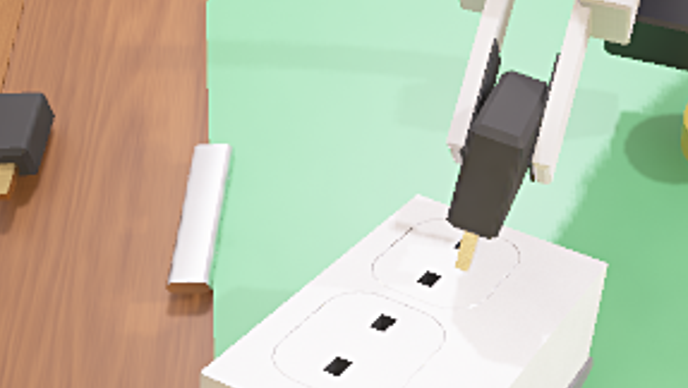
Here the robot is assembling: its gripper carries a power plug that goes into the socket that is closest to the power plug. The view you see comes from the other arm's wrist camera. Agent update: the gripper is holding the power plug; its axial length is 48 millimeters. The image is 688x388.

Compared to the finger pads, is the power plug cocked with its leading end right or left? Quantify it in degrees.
Left, 7.1°

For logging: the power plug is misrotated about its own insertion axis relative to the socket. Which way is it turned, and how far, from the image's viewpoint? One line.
counterclockwise 12.5 degrees

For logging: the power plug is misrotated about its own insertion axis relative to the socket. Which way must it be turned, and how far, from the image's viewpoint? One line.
clockwise 12.5 degrees

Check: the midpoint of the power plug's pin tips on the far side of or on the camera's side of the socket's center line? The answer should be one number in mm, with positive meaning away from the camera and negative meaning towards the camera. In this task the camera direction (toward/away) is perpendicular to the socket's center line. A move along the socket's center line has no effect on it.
-1.2
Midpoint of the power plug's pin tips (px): (473, 244)
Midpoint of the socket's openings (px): (447, 261)
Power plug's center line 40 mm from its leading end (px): (507, 126)
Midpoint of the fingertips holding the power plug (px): (498, 166)
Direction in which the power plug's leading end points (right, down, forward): [-0.25, 0.79, 0.55]
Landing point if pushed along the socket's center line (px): (470, 267)
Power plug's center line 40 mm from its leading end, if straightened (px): (490, 119)
